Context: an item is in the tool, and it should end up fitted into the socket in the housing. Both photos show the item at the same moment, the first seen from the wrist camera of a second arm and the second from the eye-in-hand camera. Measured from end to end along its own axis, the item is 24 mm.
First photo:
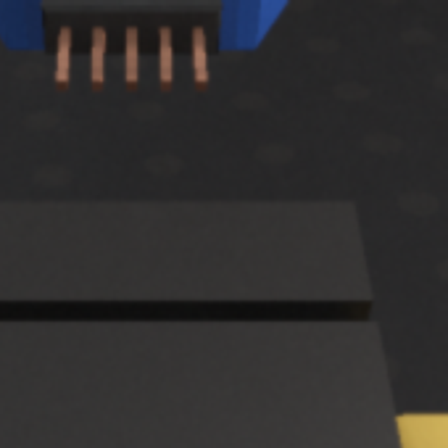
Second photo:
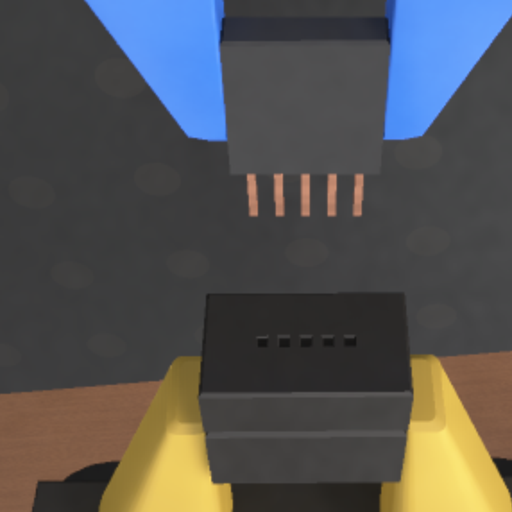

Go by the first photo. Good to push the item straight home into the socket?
Yes. It's lined up and straight, so guide it straight in.

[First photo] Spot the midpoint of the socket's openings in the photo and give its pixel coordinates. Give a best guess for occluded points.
x=131, y=301

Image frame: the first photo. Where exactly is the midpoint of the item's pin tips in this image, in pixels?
x=131, y=85

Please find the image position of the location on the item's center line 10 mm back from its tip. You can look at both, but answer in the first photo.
x=131, y=14

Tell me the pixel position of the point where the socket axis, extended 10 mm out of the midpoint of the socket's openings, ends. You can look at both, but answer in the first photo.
x=131, y=199

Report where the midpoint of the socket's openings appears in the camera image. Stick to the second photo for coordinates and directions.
x=305, y=341

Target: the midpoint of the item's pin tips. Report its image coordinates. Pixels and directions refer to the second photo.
x=305, y=212

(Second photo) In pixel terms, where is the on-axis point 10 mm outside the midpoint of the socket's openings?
x=305, y=291

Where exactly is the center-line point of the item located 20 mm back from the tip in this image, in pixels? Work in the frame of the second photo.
x=305, y=61

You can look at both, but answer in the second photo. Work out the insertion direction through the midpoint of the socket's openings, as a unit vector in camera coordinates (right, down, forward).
[-0.01, 0.69, 0.72]

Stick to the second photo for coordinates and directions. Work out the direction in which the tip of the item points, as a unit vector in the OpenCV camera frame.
[-0.01, 0.69, 0.72]

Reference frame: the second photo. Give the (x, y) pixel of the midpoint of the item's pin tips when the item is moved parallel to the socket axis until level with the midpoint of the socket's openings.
x=305, y=341

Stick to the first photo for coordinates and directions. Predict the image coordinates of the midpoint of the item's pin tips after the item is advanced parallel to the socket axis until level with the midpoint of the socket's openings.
x=131, y=301
